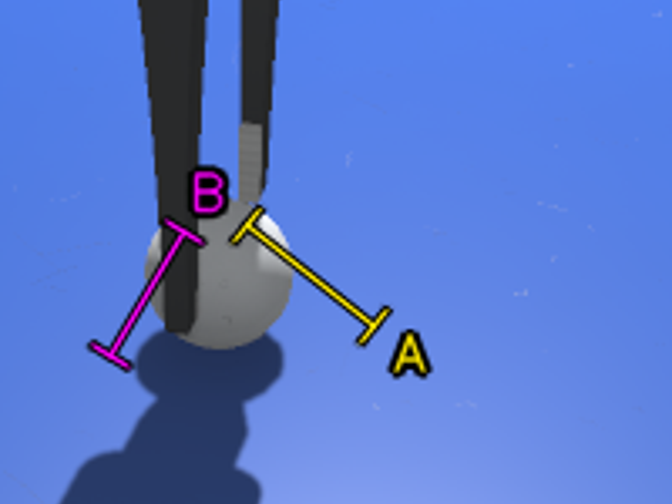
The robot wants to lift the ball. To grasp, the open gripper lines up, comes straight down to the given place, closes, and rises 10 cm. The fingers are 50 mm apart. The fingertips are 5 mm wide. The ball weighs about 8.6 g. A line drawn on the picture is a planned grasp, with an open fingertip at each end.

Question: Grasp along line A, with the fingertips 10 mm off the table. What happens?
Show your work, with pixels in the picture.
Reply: Open fingertips: (247, 225) and (374, 326)
Way in: clear.
Between the pads: nothing. They close 4 mm to the side of it.
Answer: The fingers miss it, and close on air.
